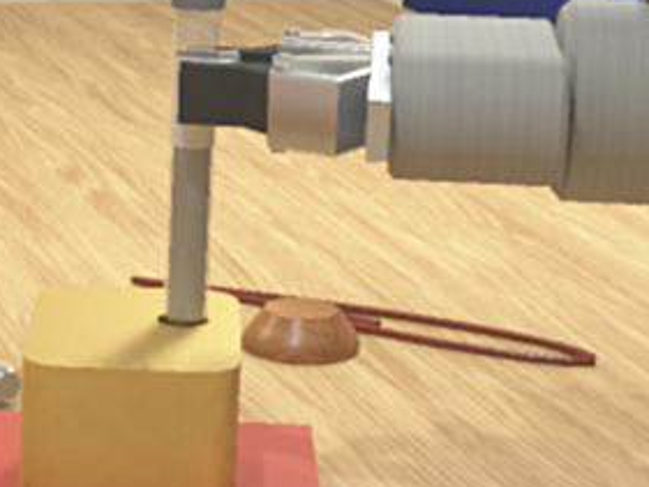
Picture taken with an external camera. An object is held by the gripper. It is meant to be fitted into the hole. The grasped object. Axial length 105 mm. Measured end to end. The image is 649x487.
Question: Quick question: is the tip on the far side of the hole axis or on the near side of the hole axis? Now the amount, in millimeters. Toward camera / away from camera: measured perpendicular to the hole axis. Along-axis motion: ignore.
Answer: Can't tell exactly from this view: somewhere between 7.0 mm to the near side and 3.0 mm to the far side. A closer look or another angle would help.
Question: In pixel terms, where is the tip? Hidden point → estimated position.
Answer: [185, 316]
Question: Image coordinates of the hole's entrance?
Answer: [183, 319]
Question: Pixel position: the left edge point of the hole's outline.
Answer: [156, 318]
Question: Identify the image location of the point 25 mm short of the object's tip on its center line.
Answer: [188, 233]
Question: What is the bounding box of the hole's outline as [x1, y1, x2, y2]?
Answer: [156, 311, 209, 327]
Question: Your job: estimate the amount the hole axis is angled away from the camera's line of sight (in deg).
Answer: 73
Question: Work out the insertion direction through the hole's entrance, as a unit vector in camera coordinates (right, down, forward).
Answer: [-0.03, 0.97, 0.26]
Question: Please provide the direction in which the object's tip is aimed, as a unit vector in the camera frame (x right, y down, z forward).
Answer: [-0.03, 0.97, 0.26]
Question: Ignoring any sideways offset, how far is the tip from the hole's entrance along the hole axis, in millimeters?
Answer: 1.1 mm
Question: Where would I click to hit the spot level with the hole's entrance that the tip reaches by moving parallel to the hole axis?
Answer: [185, 319]
